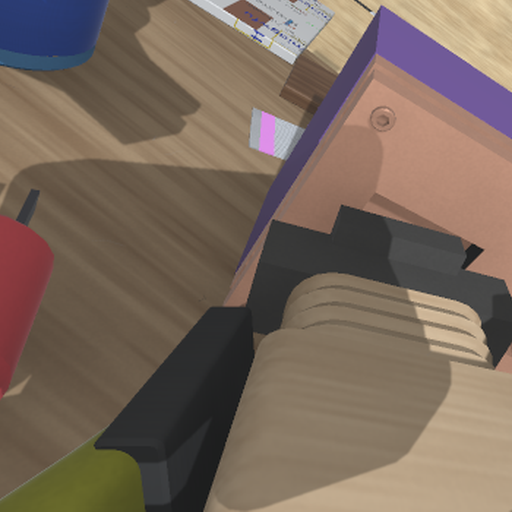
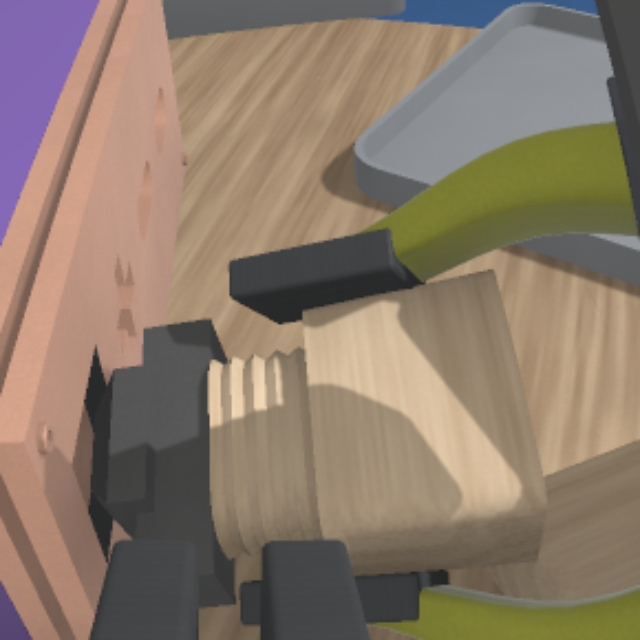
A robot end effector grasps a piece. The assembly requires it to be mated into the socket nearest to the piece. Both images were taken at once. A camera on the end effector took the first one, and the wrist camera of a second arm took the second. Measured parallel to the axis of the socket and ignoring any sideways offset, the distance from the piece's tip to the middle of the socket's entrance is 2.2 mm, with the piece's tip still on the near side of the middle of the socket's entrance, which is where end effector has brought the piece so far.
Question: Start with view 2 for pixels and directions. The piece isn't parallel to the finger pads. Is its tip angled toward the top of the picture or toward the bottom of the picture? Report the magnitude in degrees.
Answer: 4° down
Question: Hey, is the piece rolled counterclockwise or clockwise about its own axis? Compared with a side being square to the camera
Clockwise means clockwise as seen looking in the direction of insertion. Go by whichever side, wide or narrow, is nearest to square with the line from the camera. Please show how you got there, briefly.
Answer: Across its tip, its midline runs from (104, 507) to (108, 435)
Square to the camera, that would run from (111, 511) to (101, 430)
So it's rolled about 29° clockwise
So: clockwise
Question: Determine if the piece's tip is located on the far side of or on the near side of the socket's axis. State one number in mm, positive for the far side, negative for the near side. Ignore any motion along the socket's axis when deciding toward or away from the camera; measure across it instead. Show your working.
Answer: View 2: tip at (106, 470), socket at (100, 455)
View 1: tip at (380, 255), socket at (395, 263)
Let g be the gap along the axis, d the offset away from view 2's camera, and s the offset downward in view 2
s ≈ 2.8 mm
In view 2 it looks 1.0 mm out along the axis: 0.97 g + 0.23 d = 1.0
In view 1 it looks -1.8 mm out along the axis: 0.7 g + 0.71 d + 0.09 s = -1.8
Solving: g = 2.2 mm, d = -5.1 mm
So: -5.1
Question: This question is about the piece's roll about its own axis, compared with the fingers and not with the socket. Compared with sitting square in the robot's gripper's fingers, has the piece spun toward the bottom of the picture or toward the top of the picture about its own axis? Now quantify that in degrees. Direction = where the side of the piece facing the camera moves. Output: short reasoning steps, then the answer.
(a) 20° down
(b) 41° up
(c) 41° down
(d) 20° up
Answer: Across its tip, its midline runs from (104, 507) to (108, 435)
Square in the fingers, that would run from (109, 511) to (103, 430)
So it's rolled about 20° toward the top of the picture
So: d
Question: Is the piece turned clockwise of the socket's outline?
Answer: No.
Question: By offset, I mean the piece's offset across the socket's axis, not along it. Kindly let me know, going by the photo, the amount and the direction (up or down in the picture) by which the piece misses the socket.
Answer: Down, 2.8 mm
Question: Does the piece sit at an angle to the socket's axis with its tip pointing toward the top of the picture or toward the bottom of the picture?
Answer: down
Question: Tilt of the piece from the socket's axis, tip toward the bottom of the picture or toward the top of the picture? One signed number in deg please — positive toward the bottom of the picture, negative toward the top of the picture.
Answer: 5
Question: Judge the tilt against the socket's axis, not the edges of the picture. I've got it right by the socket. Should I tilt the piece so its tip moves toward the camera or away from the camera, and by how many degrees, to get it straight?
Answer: Tip toward the camera, 6°
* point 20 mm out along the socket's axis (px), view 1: (395, 336)
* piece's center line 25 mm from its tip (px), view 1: (385, 343)
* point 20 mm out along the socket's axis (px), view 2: (207, 451)
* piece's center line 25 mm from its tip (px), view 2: (243, 454)
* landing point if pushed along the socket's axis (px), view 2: (94, 471)
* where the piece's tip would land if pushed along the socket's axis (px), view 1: (380, 248)
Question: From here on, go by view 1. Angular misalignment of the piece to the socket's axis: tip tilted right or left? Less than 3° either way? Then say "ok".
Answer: left
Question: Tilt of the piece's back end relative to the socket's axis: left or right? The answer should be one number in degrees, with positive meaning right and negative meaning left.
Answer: 4
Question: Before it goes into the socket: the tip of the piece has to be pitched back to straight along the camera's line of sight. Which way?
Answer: Toward the lens
